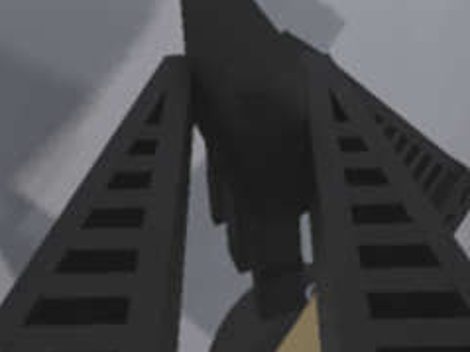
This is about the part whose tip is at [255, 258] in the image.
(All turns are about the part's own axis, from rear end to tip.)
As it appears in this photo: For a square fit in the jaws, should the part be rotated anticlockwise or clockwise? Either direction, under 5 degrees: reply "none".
Clockwise
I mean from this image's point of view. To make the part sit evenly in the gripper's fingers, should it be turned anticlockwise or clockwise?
Clockwise
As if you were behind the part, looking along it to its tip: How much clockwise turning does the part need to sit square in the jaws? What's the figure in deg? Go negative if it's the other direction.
20
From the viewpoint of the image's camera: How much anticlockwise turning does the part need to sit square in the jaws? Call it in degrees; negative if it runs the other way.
-20
